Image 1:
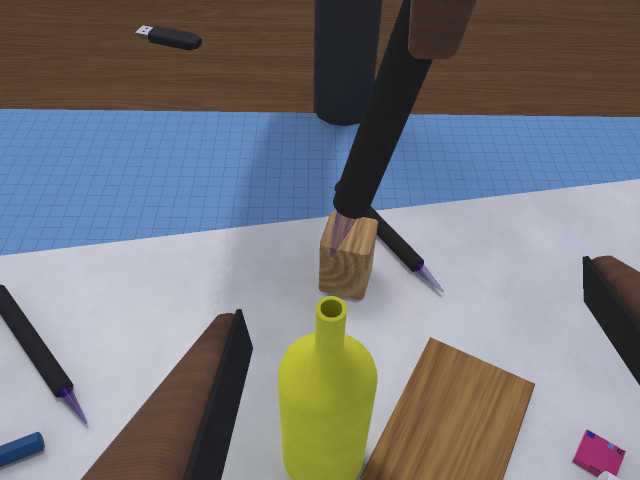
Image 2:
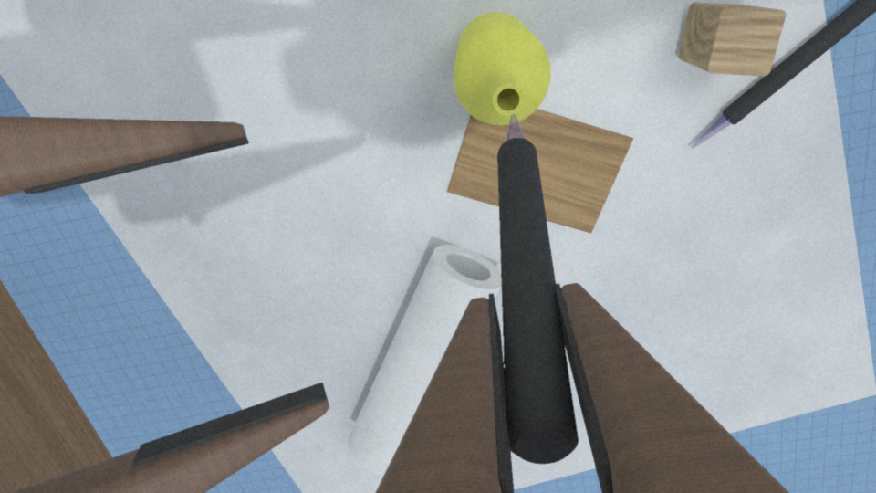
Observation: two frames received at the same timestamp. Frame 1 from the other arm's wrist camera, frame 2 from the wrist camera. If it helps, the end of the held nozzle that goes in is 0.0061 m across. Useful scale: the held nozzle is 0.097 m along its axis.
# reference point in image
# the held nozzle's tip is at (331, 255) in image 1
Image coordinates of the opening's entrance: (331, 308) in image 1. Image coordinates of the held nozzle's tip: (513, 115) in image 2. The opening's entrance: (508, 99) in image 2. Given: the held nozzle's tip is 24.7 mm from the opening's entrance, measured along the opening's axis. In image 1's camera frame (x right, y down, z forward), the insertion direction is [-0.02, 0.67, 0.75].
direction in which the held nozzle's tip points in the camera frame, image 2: [0.06, -0.61, 0.79]
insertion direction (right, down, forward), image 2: [0.04, -0.43, 0.90]
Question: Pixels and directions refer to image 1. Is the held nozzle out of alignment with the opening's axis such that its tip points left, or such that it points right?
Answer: left
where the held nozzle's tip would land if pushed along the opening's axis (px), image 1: (328, 308)
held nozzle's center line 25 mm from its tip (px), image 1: (355, 194)
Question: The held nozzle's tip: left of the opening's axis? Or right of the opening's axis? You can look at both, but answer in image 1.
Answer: left
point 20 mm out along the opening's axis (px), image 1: (333, 266)
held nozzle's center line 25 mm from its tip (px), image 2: (517, 163)
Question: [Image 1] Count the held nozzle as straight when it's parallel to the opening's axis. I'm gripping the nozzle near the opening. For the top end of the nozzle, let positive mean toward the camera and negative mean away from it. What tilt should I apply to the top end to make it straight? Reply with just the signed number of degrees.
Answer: -3
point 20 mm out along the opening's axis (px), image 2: (512, 115)
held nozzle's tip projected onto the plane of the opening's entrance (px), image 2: (508, 96)
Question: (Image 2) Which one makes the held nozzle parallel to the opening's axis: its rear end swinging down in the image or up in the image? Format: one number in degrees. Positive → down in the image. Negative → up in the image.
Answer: -12
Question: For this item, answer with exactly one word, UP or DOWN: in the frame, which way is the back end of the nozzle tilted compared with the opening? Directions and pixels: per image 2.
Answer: DOWN
